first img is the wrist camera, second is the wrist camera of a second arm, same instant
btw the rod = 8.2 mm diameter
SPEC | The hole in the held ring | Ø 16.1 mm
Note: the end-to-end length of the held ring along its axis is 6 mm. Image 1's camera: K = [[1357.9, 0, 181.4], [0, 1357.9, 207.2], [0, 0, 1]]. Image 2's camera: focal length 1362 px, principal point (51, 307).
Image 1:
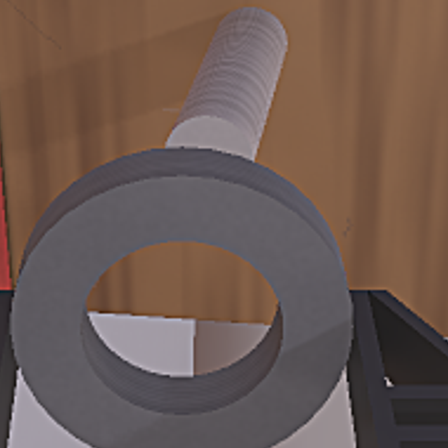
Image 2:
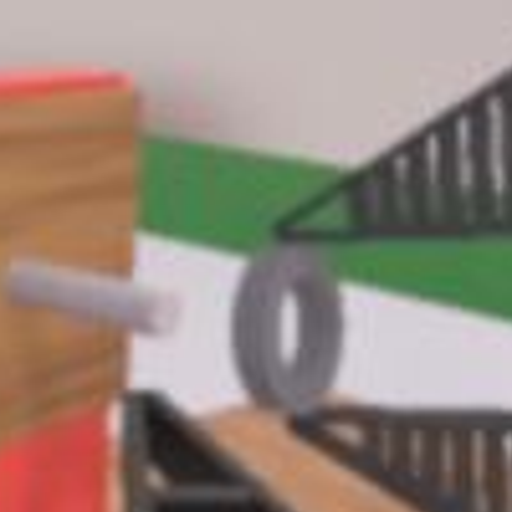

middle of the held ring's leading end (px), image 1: (181, 294)
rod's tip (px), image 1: (208, 157)
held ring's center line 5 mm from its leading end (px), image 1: (181, 326)
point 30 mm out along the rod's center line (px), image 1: (147, 324)
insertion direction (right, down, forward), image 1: [0.17, -0.44, 0.88]
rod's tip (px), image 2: (168, 315)
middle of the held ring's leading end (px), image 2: (273, 327)
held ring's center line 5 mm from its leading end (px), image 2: (301, 328)
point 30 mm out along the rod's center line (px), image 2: (335, 351)
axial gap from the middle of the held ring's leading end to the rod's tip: 16.6 mm
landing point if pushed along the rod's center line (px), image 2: (185, 308)
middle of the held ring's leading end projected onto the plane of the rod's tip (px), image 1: (211, 207)
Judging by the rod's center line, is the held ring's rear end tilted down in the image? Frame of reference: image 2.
no
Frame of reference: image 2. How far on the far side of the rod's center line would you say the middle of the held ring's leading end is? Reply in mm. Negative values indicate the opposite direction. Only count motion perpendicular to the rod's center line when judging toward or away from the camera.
4.9
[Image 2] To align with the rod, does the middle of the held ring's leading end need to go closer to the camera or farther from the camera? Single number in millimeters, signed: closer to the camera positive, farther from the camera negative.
4.9
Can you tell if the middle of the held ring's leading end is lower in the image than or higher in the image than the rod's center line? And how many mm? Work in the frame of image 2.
1.7 mm higher
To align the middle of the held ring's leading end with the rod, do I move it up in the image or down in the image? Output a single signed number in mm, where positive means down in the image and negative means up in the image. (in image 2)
1.7
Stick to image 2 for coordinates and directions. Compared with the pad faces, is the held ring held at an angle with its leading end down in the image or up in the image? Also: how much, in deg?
Hard to tell from this view: probably between 30.0° up and 4.0° down. A closer look or another angle would help.
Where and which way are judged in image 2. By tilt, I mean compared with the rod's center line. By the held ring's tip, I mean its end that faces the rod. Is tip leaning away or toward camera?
away
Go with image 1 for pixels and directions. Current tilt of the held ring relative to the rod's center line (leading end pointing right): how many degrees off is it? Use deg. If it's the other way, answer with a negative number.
-9.2
